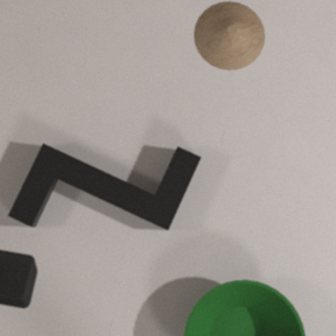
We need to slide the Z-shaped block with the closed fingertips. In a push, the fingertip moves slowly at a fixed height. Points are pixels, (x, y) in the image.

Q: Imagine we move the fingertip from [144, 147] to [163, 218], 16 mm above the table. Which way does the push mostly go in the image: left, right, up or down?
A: down

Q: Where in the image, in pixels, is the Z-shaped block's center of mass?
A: [105, 187]

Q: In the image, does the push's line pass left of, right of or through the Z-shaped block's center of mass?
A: Right of it

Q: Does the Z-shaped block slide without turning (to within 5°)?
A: No.
